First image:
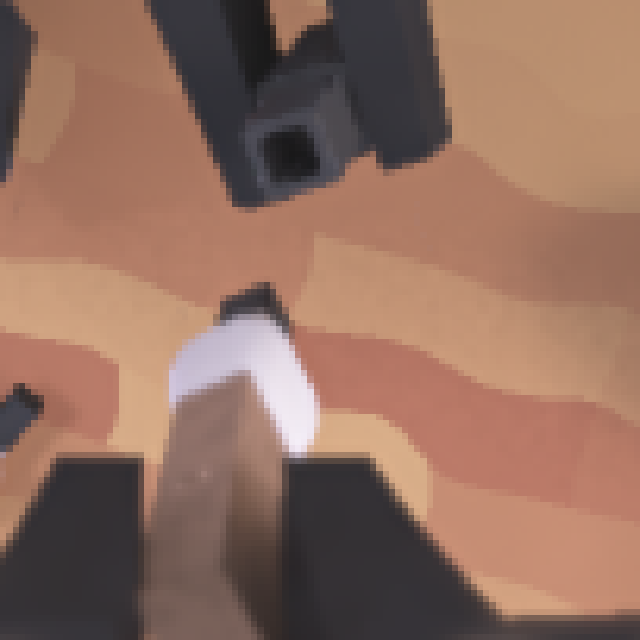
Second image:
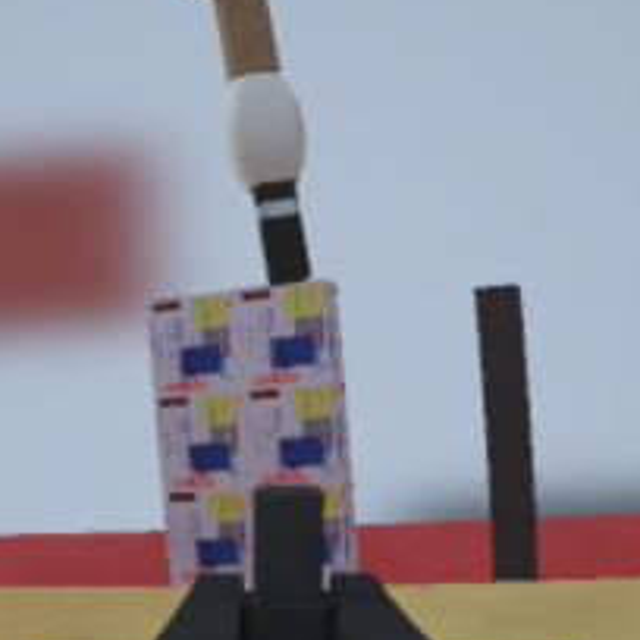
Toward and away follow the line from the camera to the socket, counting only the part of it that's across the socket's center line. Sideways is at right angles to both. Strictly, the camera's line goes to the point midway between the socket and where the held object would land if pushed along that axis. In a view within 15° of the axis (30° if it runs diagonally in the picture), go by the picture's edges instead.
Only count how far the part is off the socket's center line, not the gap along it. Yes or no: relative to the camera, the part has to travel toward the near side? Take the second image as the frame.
Yes

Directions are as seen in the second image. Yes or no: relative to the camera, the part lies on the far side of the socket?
Yes

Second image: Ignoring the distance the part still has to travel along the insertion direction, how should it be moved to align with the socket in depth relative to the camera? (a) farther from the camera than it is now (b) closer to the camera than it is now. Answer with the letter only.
b

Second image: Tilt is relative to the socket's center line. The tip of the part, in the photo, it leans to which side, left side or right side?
right

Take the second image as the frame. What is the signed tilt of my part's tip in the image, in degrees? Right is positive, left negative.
9.7°
